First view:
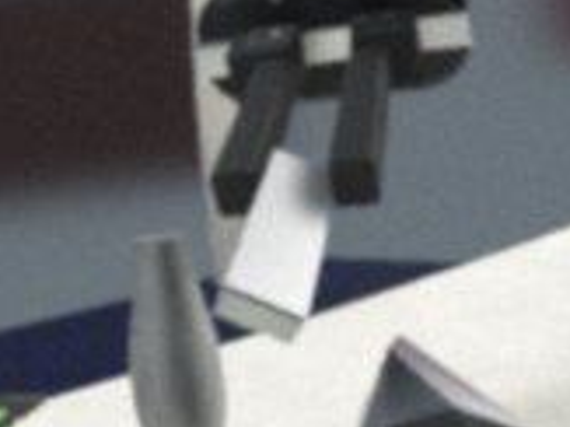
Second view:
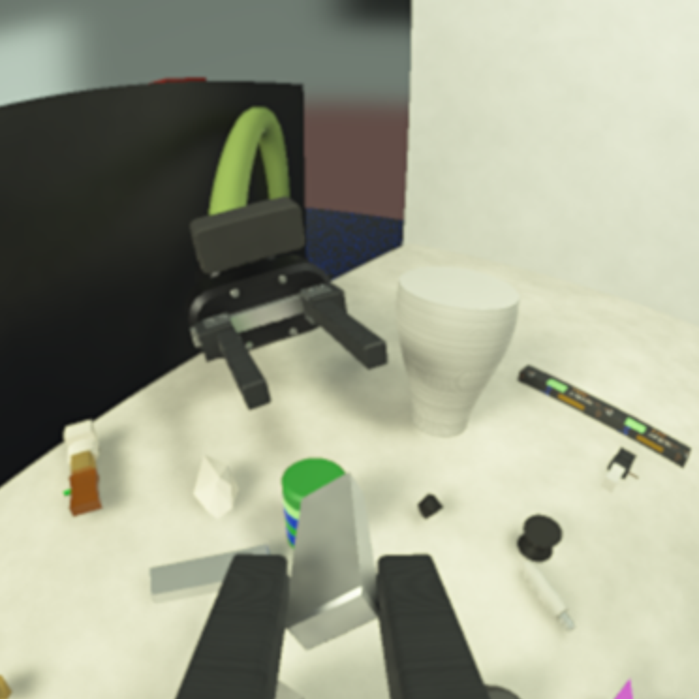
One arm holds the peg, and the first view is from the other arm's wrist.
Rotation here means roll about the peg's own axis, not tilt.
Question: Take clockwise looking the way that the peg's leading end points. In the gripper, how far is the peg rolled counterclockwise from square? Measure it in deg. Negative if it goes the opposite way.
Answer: 32
